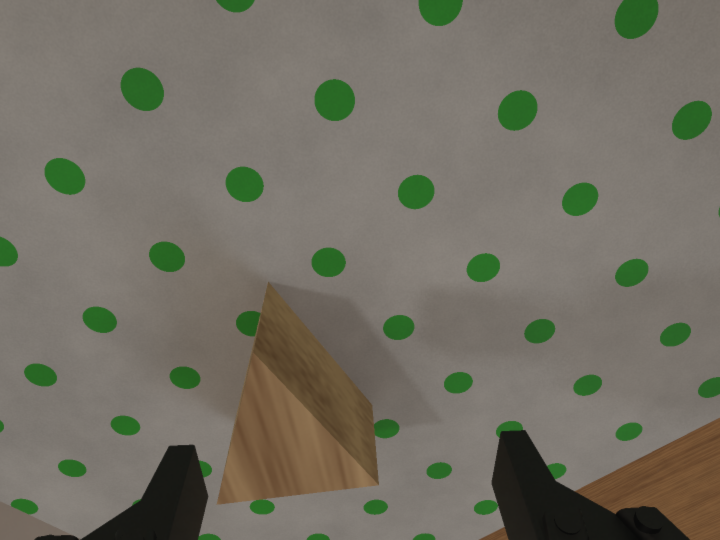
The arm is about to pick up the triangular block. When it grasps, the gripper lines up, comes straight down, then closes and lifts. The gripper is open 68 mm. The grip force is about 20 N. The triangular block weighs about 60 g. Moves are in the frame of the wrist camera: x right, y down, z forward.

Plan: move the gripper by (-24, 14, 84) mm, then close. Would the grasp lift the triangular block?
Yes

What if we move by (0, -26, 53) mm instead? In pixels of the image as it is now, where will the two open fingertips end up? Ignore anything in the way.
(251, 332) and (453, 324)

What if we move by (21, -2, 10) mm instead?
(299, 447) and (569, 436)

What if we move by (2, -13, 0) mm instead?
(209, 416) and (503, 403)

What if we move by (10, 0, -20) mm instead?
(223, 512) and (575, 496)

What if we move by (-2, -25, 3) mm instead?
(198, 360) and (485, 349)

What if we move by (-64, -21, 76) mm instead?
(94, 336) and (274, 329)
